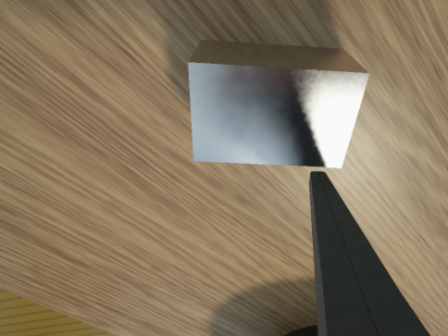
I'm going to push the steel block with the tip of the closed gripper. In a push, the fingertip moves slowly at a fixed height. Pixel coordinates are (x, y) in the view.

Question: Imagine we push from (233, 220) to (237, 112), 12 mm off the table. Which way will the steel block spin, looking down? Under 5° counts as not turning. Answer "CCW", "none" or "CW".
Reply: CW
